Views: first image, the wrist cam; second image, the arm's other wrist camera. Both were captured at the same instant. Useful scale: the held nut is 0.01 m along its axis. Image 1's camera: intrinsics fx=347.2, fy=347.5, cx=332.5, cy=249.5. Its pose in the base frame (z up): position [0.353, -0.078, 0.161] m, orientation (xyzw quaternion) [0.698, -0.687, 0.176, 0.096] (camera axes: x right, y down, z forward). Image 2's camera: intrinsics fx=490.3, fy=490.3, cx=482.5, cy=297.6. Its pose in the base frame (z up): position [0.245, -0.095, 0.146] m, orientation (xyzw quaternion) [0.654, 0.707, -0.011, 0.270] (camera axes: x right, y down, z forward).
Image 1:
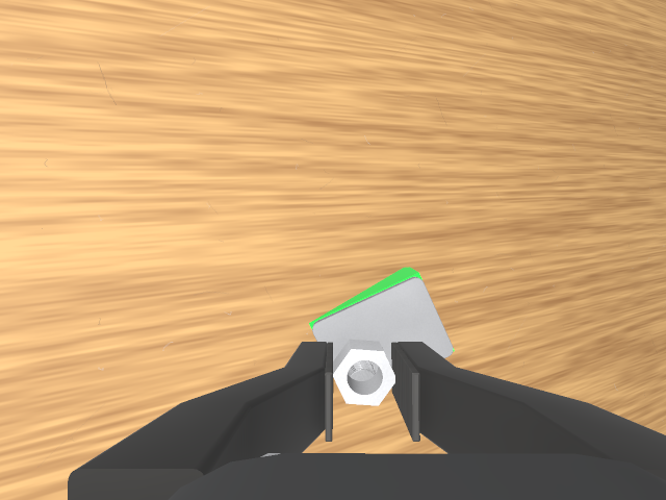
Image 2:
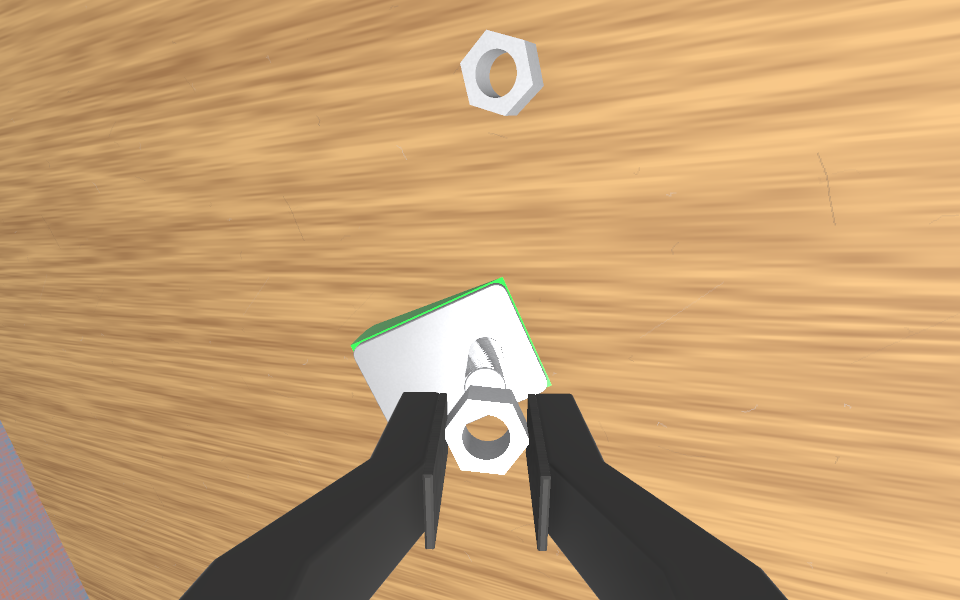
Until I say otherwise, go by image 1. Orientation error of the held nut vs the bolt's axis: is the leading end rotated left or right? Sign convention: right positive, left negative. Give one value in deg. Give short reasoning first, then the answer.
Leading end at (361, 365)
10 mm back along its center line: (364, 377)
If it were straight, that would be at (363, 377)
The difference has a component of 0.8 px right
At about 2.94 px/mm, that's 0.8 / 2.94 = 0.3 mm
Its rear end leans asin(0.3 / 10) = 2° that way, so its leading end points left
=> -2

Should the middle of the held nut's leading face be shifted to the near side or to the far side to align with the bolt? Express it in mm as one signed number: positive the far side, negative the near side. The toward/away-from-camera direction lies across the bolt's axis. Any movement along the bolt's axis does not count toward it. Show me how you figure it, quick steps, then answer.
Image 1: leading end at (361, 365), bolt at (363, 384)
Image 2: leading end at (487, 420), bolt at (485, 388)
Let g be the gap along the axis, d the offset away from image 1's camera, and s the offset to the right in image 1
s ≈ 0.7 mm
In image 1 it looks -6.5 mm out along the axis: 0.44 g + 0.9 d - 0.01 s = -6.5
In image 2 it looks 8.6 mm out along the axis: 0.36 g - 0.92 d + 0.18 s = 8.6
Solving: g = 2.3 mm, d = -8.3 mm
=> 8.3

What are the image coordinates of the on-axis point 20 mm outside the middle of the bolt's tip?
(368, 413)

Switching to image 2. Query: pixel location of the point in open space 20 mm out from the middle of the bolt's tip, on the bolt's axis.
(484, 419)

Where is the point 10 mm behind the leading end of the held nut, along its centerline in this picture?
(486, 437)

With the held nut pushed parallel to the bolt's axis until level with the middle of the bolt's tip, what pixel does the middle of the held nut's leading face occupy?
(487, 416)

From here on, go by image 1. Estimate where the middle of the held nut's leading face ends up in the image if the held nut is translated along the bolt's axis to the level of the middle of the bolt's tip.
(361, 362)
